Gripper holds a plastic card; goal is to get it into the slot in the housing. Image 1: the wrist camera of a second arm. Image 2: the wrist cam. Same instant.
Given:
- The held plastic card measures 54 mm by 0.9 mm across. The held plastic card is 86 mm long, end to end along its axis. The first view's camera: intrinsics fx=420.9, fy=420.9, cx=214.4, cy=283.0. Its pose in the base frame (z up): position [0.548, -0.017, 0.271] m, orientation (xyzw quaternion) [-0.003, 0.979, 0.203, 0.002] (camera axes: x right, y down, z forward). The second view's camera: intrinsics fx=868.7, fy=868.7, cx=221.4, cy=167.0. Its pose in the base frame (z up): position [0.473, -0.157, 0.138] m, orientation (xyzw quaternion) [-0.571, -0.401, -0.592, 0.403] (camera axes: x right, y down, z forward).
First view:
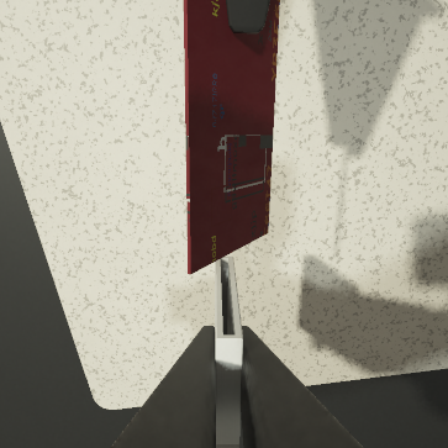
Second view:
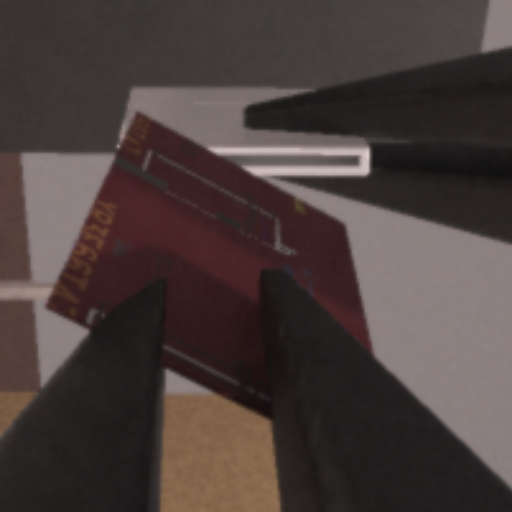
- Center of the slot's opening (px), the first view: (226, 288)
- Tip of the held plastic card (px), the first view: (235, 250)
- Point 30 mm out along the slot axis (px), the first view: (227, 195)
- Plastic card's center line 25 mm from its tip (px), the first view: (236, 166)
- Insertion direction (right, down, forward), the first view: [0.00, 0.91, 0.41]
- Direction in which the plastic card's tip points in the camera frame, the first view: [-0.01, 0.94, 0.34]
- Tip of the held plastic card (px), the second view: (242, 169)
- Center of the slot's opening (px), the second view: (244, 160)
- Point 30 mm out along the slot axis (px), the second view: (252, 210)
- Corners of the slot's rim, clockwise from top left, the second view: (126, 153), (361, 154), (360, 167), (126, 166)
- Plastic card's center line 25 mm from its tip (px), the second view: (239, 213)
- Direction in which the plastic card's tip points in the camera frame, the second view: [0.04, -0.35, 0.94]
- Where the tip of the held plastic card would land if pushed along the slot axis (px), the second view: (239, 150)
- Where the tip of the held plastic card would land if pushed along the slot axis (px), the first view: (234, 287)
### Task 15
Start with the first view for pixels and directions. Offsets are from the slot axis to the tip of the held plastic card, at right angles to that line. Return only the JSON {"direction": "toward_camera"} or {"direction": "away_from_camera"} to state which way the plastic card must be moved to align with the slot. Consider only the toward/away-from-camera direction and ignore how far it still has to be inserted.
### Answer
{"direction": "toward_camera"}
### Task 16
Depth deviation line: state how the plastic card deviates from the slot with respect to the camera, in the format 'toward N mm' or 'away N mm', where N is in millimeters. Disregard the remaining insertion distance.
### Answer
away 1 mm
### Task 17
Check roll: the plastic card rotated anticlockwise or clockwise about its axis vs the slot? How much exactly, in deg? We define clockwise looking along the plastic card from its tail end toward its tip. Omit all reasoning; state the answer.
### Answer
28 degrees clockwise
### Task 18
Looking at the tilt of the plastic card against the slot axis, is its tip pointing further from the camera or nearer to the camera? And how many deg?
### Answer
4 degrees nearer
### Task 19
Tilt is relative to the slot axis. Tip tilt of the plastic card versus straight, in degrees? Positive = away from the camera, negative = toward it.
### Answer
-4°
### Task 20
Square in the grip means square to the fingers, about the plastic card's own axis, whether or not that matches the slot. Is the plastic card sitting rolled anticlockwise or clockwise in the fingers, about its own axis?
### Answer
Clockwise
